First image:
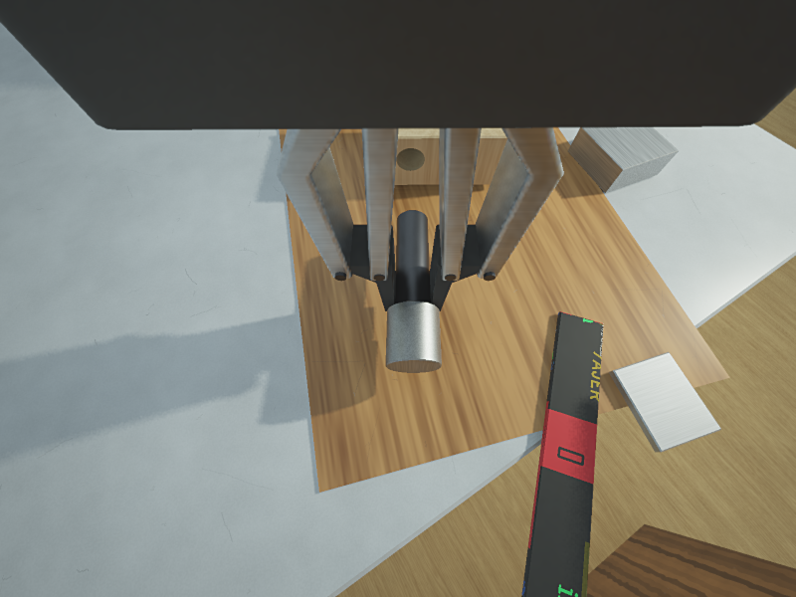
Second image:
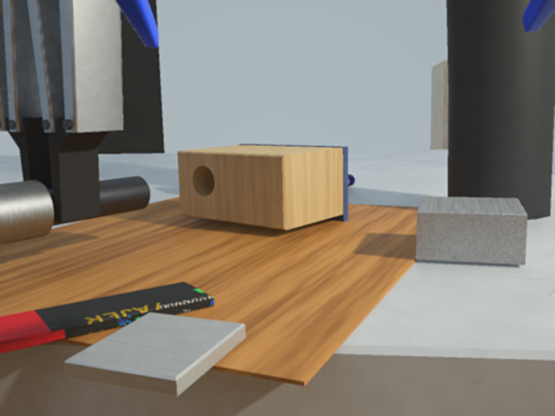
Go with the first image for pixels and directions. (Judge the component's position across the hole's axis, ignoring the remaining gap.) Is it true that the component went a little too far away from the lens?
Yes
